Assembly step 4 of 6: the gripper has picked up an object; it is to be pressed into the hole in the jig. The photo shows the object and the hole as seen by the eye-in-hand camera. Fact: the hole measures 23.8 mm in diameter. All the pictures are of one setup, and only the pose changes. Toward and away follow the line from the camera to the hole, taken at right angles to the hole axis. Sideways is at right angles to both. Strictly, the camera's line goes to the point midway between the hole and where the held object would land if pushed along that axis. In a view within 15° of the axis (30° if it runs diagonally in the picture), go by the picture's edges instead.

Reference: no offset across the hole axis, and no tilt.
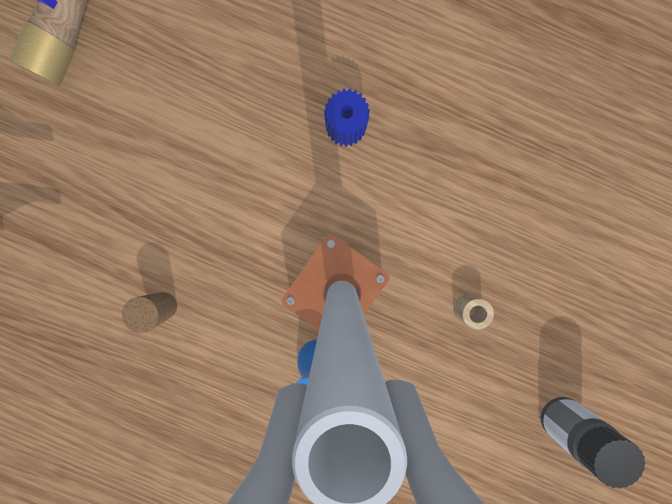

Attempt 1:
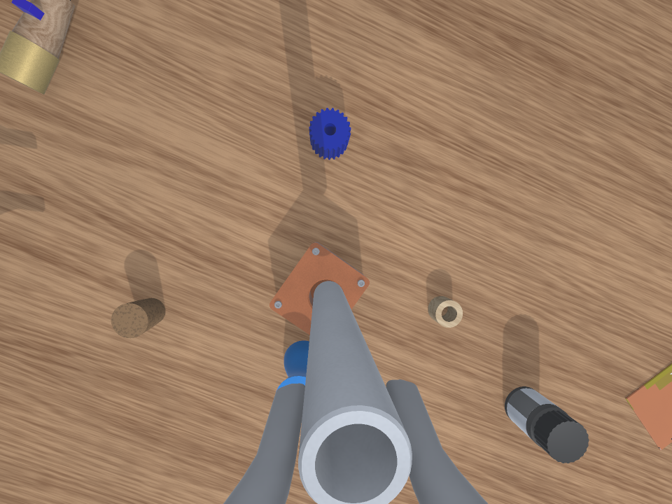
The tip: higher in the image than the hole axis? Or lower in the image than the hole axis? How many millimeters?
5 mm higher
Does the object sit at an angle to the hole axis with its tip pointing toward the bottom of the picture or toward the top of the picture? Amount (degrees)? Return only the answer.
0°

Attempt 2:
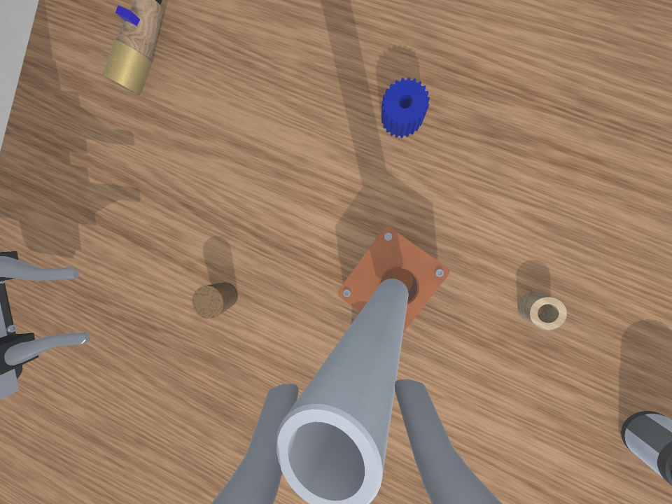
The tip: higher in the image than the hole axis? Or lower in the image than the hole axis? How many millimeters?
3 mm lower
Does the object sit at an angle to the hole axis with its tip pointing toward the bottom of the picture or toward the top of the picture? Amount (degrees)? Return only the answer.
1° up

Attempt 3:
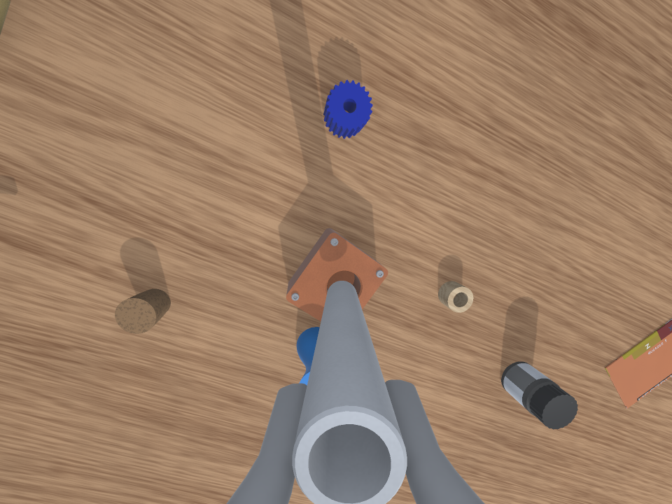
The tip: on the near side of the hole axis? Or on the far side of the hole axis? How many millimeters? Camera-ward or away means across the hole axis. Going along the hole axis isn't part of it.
2 mm to the near side
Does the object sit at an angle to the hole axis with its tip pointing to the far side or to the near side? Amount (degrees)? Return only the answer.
10° to the far side
